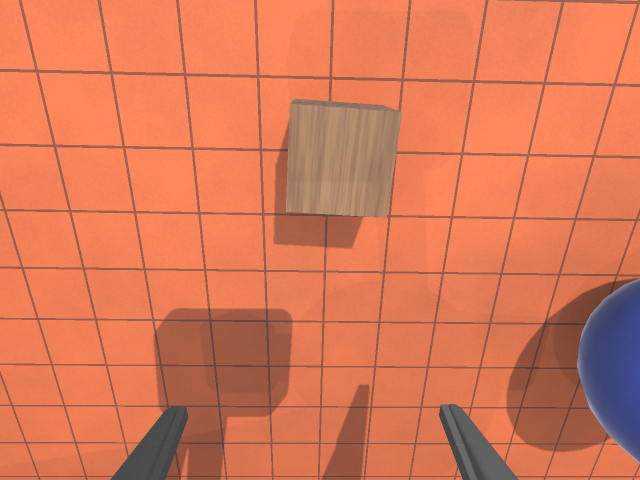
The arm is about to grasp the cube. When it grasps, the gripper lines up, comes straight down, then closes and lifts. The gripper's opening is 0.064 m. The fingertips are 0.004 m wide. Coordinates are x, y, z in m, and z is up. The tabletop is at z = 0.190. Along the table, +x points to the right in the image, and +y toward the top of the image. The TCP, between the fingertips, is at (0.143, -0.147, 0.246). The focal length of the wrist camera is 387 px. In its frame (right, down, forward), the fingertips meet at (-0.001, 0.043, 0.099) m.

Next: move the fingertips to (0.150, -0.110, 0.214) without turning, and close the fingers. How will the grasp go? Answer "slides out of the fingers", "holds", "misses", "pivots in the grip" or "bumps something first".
misses

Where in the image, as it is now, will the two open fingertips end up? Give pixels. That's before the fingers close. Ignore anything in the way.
(229, 229) and (446, 228)

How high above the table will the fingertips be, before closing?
0.024 m
